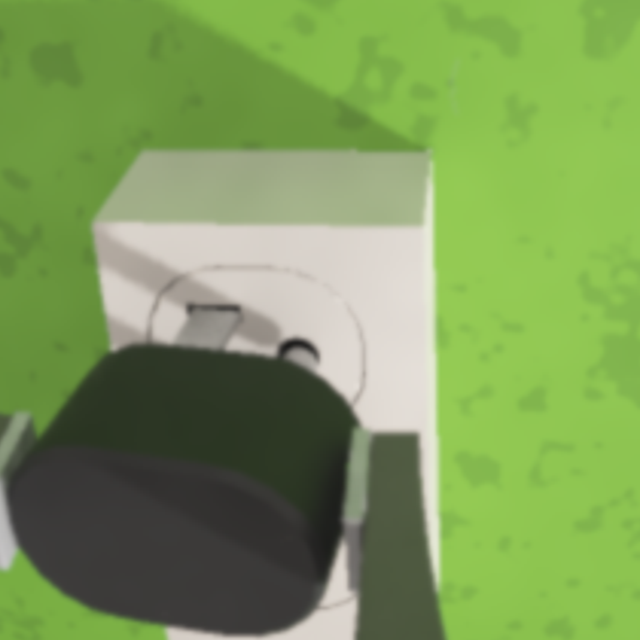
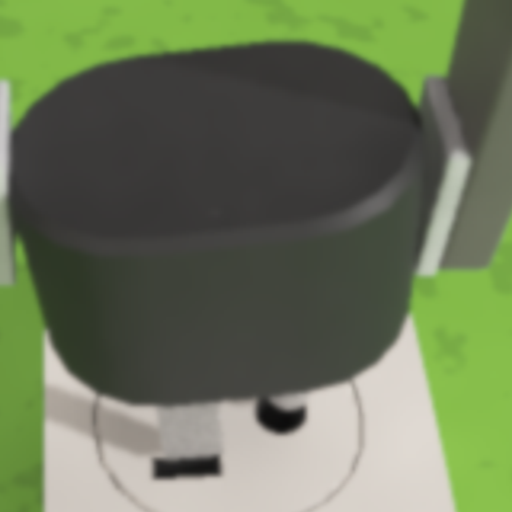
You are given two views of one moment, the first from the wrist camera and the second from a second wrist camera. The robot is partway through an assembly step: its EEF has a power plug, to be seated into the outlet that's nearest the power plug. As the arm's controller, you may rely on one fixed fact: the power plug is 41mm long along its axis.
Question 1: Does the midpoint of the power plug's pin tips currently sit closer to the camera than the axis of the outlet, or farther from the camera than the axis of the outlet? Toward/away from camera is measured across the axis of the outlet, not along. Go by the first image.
closer
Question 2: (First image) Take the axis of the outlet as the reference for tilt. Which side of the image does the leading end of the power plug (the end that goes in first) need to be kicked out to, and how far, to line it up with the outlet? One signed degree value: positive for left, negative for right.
6°
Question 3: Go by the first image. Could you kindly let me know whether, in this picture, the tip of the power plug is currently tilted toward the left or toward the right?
The tip is tilted toward the right.
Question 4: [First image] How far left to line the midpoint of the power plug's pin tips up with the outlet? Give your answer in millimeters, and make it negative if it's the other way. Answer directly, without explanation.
0.6
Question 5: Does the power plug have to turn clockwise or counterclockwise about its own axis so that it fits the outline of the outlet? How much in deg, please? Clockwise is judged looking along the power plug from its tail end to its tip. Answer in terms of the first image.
1° counterclockwise
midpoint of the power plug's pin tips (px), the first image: (258, 358)
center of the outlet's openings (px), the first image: (255, 354)
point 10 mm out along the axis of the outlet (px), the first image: (242, 395)
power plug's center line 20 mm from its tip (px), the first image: (214, 443)
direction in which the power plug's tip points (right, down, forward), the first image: [0.13, -0.29, 0.95]
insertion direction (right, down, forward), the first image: [0.03, -0.31, 0.95]
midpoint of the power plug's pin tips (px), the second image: (236, 399)
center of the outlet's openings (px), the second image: (228, 415)
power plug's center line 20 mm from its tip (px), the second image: (226, 285)
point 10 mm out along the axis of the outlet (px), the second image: (233, 364)
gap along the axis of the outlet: 2.0 mm
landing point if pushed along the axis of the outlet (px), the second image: (235, 409)
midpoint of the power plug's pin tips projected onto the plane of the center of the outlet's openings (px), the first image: (261, 350)
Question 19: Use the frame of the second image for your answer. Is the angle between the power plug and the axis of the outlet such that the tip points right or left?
right
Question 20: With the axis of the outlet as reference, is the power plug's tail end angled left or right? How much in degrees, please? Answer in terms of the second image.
6° left
